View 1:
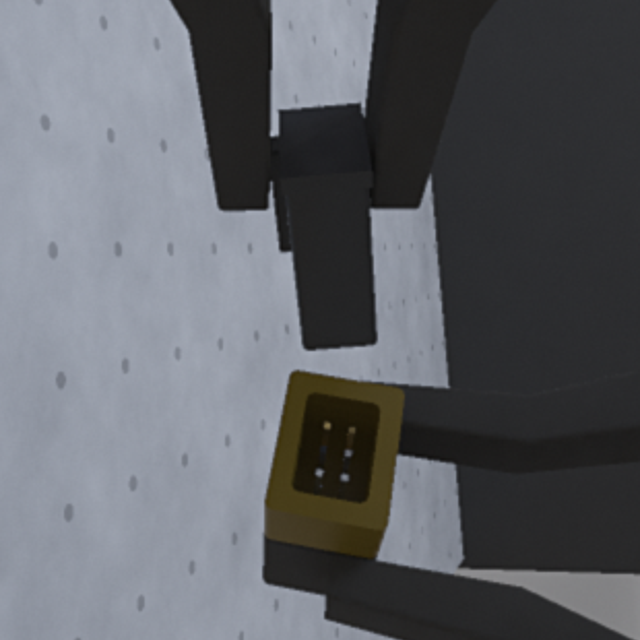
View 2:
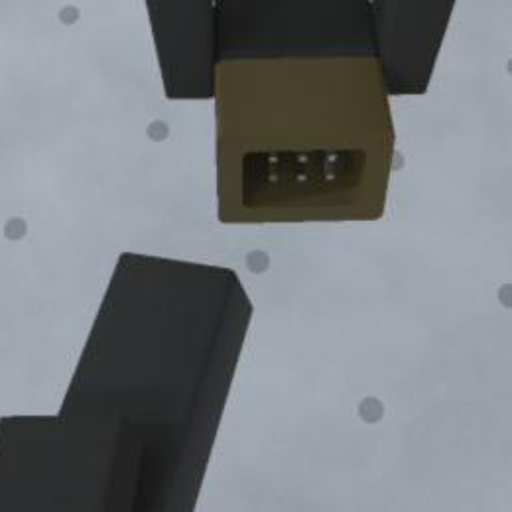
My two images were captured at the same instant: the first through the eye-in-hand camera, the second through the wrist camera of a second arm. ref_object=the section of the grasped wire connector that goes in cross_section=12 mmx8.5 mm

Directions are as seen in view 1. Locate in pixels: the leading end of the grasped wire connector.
(337, 314)
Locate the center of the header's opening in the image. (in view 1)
(336, 446)
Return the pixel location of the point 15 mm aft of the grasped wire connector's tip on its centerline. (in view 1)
(328, 210)
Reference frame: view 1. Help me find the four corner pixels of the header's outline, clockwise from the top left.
(307, 391), (381, 404), (367, 505), (289, 490)
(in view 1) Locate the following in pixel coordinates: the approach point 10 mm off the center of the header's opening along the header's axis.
(343, 410)
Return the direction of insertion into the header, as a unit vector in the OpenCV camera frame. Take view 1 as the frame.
[-0.02, 0.58, 0.81]
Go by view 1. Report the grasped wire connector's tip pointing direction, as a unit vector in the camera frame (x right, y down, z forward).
[0.09, 0.82, 0.57]
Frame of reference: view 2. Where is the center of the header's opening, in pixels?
(303, 179)
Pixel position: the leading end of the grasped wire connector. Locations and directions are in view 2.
(188, 279)
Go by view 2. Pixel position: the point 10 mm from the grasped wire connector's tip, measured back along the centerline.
(154, 378)
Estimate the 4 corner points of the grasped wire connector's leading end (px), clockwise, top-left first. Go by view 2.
(118, 249), (236, 268), (256, 308), (145, 289)
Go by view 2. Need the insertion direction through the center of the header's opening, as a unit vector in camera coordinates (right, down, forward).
[-0.04, -0.70, 0.71]
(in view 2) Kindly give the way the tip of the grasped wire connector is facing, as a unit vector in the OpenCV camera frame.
[0.27, -0.79, 0.56]
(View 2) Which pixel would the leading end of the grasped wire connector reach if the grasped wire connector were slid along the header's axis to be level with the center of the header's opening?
(189, 197)
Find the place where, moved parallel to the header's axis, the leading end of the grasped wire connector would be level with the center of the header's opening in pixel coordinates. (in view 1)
(331, 354)
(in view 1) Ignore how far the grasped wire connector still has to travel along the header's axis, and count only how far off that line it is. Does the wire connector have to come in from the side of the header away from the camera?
Yes
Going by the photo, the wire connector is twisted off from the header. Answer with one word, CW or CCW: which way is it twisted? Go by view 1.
CCW
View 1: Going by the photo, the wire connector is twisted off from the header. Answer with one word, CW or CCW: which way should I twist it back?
CW
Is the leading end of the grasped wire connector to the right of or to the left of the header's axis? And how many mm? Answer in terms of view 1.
2 mm left
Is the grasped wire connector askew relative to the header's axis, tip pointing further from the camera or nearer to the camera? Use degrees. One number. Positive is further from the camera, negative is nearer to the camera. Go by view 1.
-18
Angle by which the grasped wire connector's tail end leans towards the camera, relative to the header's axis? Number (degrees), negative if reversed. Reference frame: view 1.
-18
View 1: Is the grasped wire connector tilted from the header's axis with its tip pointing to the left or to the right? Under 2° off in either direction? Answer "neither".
Right
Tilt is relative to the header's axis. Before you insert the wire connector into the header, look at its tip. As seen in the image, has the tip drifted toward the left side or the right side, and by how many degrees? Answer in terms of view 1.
The right side, 10 degrees
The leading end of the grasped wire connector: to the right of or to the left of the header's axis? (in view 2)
Left
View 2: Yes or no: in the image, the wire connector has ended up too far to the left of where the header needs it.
Yes
